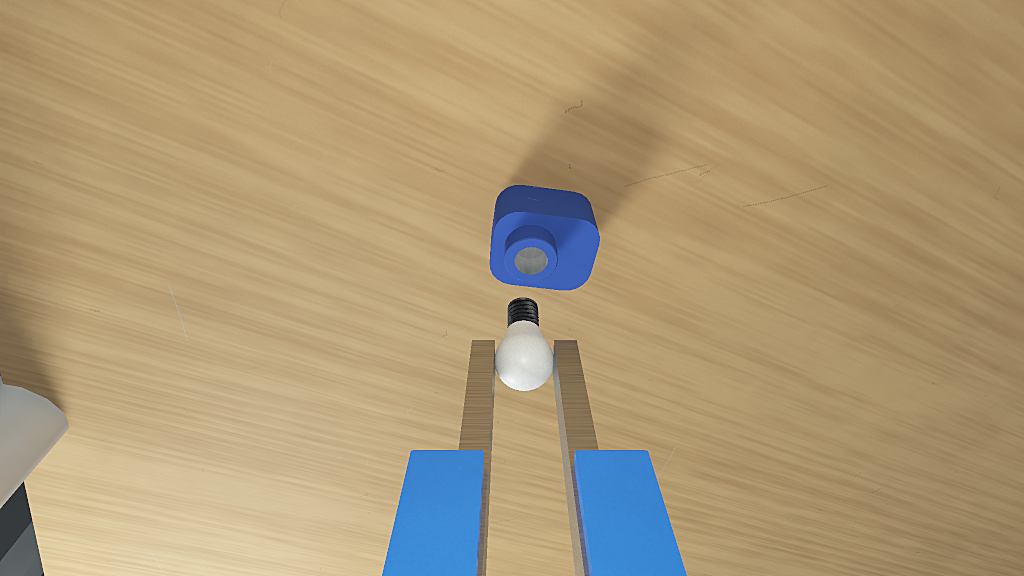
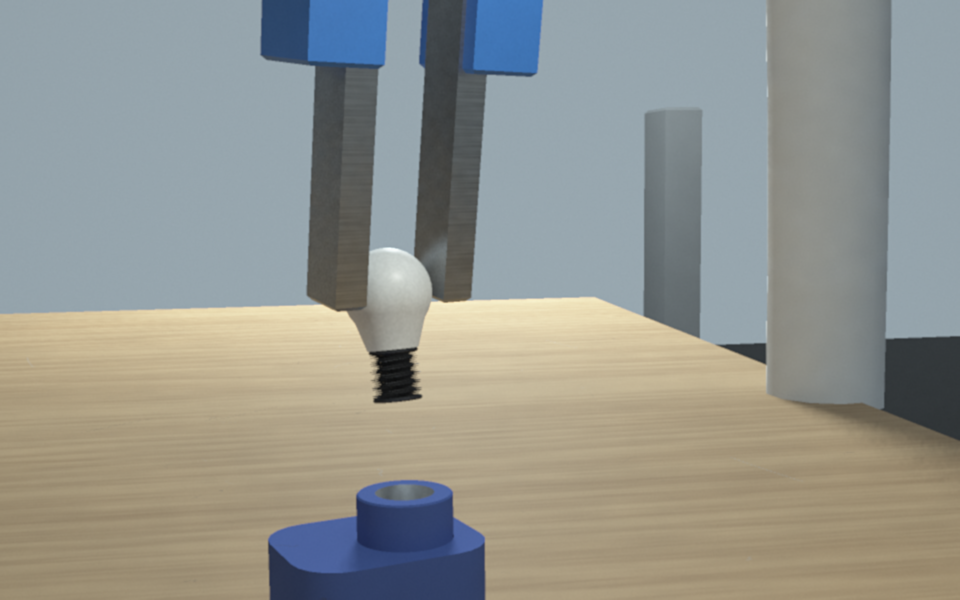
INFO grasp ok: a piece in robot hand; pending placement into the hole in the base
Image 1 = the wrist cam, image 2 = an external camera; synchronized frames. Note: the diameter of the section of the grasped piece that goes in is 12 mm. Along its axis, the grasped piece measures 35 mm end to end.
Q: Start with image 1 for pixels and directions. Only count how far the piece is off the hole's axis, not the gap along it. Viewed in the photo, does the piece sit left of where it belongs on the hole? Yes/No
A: Yes
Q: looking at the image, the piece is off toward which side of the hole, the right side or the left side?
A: the left side
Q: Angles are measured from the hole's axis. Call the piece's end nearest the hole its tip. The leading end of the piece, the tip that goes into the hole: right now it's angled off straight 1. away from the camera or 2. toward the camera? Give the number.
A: 2
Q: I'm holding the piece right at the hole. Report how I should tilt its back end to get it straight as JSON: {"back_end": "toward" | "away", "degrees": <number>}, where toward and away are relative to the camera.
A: {"back_end": "toward", "degrees": 9}
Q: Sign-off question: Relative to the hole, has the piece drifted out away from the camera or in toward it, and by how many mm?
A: Out away from the camera, 8 mm
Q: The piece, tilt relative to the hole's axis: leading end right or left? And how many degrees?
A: 0 degrees
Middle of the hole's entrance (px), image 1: (531, 261)
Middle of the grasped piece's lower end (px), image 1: (522, 306)
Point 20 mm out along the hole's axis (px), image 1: (532, 291)
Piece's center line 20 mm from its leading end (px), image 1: (523, 348)
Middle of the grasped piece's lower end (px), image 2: (398, 400)
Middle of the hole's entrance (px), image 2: (404, 492)
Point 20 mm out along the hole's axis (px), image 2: (403, 405)
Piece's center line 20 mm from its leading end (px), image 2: (389, 314)
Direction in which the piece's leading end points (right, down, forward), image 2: [0.10, 0.99, -0.02]
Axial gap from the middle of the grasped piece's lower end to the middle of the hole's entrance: 19 mm
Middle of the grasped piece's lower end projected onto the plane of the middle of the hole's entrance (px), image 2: (399, 481)
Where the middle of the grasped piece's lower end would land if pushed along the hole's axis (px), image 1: (521, 277)
